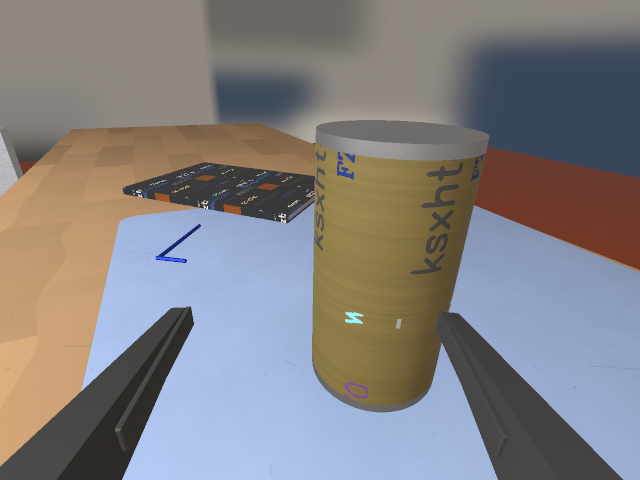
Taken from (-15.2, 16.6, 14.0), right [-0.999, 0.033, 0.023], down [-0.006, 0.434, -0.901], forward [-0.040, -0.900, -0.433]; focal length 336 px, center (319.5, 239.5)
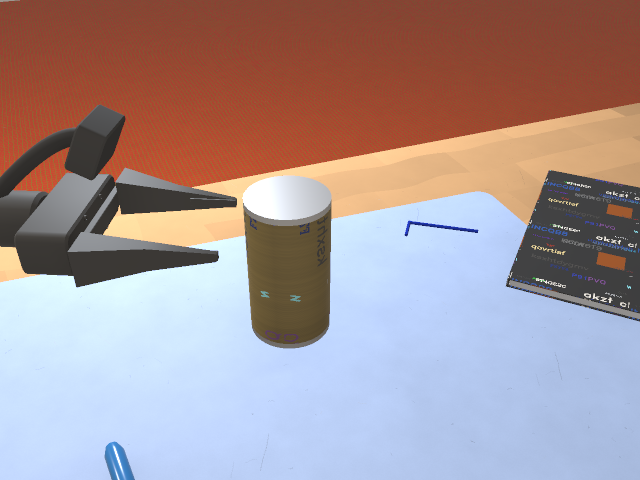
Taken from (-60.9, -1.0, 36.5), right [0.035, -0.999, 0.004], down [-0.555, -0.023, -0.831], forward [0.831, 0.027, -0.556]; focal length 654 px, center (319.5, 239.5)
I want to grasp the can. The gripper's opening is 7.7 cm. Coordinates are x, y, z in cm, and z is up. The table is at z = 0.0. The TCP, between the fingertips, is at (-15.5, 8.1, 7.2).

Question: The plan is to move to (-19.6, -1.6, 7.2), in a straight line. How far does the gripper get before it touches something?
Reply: About 2.8 cm

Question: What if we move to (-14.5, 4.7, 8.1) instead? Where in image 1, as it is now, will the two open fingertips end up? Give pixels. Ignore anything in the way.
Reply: (189, 241) and (385, 245)
